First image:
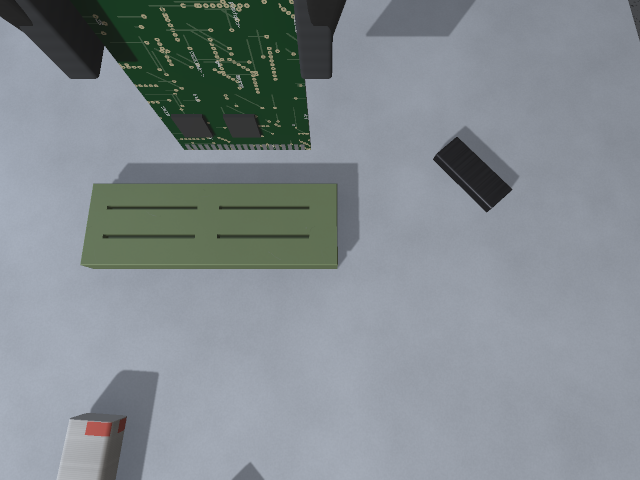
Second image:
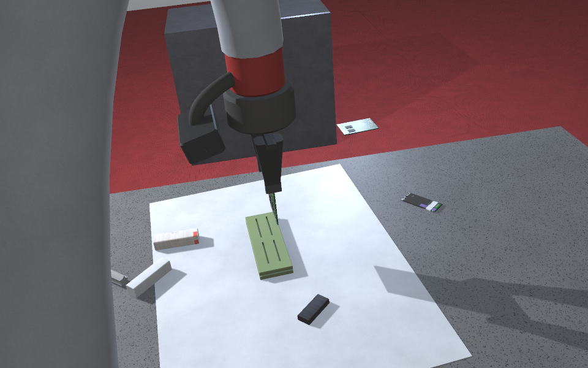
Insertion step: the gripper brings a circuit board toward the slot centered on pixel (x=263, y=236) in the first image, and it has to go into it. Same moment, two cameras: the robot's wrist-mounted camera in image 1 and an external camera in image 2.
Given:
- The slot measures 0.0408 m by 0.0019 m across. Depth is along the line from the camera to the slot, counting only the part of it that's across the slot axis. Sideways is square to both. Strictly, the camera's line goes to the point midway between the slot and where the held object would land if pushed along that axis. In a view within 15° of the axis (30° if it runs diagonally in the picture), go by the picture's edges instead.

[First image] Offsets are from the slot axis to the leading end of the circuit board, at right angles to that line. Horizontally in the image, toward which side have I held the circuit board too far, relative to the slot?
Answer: The right.
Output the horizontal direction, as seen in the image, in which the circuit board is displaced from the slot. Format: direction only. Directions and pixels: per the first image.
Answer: right
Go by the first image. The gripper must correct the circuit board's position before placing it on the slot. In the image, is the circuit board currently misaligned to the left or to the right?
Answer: To the right
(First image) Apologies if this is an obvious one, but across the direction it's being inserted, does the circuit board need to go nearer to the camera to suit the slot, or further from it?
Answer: nearer
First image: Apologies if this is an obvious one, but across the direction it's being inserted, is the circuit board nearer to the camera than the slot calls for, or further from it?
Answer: further
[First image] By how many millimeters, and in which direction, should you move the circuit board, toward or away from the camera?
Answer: 12.3 mm toward the camera
